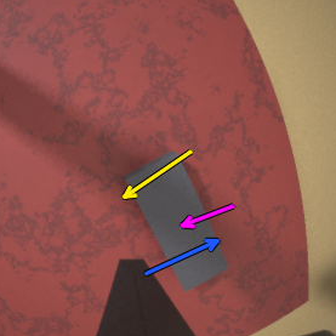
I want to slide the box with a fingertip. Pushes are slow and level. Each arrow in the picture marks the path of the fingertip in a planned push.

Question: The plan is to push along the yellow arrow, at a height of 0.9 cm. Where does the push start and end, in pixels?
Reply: From [190, 151] to [124, 196]

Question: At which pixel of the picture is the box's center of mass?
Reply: [179, 224]

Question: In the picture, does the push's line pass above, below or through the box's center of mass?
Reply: Above it

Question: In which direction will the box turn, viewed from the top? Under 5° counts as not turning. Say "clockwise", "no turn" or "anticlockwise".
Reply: anticlockwise
